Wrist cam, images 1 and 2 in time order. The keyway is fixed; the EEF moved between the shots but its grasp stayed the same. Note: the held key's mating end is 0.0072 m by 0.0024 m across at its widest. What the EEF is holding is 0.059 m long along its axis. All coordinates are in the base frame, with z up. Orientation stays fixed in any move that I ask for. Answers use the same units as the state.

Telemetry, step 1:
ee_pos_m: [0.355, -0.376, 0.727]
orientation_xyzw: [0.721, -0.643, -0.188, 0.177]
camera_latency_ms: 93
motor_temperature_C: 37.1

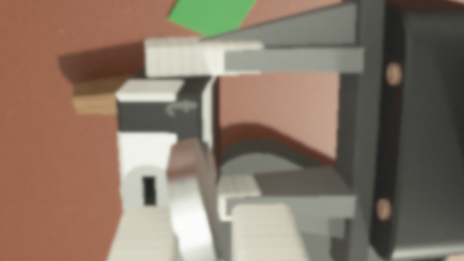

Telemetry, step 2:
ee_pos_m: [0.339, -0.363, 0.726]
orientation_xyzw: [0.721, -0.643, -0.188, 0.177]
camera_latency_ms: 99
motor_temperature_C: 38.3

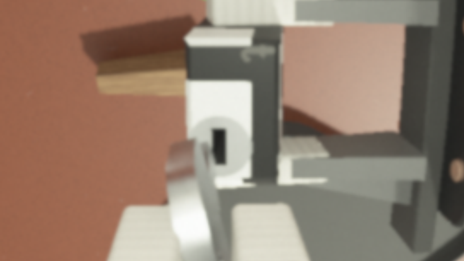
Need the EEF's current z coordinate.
0.726
